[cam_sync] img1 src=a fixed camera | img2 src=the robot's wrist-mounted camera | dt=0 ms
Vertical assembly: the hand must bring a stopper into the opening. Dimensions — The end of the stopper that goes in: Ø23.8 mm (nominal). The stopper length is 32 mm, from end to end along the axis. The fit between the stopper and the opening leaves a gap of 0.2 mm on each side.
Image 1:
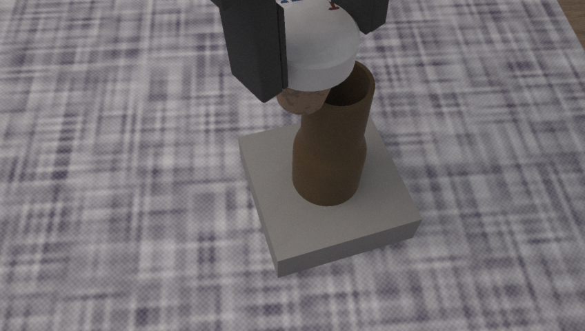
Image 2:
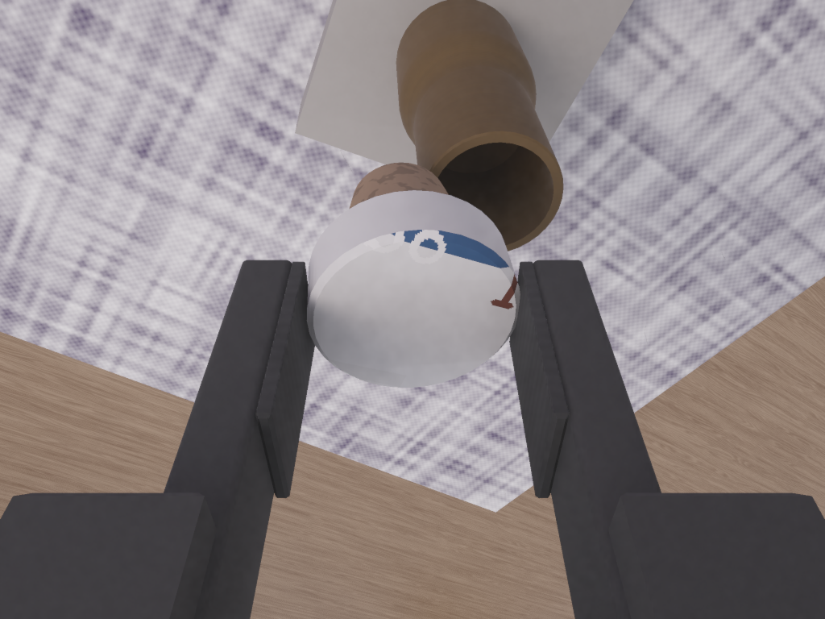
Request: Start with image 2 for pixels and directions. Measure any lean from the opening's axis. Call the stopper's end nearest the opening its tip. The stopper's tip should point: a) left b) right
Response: b

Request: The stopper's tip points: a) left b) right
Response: a

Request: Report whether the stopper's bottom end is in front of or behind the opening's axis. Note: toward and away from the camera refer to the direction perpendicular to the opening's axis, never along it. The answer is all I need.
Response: In front

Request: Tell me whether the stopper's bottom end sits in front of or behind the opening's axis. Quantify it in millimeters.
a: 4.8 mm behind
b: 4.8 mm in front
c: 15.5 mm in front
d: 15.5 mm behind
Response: b

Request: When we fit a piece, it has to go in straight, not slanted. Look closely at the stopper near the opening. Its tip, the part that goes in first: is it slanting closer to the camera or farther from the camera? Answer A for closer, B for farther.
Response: A

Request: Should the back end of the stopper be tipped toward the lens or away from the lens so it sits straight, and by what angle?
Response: Toward the lens, 1.9°

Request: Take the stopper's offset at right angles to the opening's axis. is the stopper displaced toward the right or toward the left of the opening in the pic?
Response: toward the left

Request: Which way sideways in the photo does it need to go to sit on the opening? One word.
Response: right

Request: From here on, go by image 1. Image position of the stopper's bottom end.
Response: [300, 95]

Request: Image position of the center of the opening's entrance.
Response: [339, 81]

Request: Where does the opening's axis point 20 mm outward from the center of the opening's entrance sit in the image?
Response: [344, 44]

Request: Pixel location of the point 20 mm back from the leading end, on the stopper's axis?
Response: [305, 57]

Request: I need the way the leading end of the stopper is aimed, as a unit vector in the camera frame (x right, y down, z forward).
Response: [-0.07, 0.55, 0.83]

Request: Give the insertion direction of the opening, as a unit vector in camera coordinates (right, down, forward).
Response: [-0.02, 0.54, 0.84]

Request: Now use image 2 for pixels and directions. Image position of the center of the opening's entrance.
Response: [492, 198]

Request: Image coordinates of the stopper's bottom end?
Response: [399, 204]

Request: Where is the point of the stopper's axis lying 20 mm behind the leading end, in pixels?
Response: [408, 270]

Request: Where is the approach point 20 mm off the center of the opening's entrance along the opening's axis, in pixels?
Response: [508, 259]

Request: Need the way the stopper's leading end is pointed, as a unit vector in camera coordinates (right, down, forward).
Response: [-0.09, -0.68, 0.73]

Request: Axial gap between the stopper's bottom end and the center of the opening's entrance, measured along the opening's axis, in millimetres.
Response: 4.0 mm

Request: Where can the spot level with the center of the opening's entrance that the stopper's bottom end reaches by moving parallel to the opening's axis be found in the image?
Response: [398, 193]

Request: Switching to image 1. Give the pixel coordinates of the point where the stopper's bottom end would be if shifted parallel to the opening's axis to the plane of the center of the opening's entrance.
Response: [300, 102]
